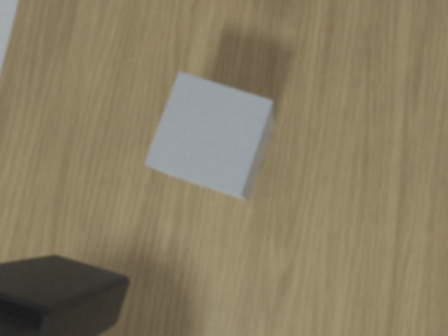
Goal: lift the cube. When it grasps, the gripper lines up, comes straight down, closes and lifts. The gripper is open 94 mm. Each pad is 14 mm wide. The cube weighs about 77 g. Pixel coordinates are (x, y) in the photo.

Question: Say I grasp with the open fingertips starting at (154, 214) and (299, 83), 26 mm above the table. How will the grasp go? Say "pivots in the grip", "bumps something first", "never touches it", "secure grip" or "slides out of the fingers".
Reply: secure grip
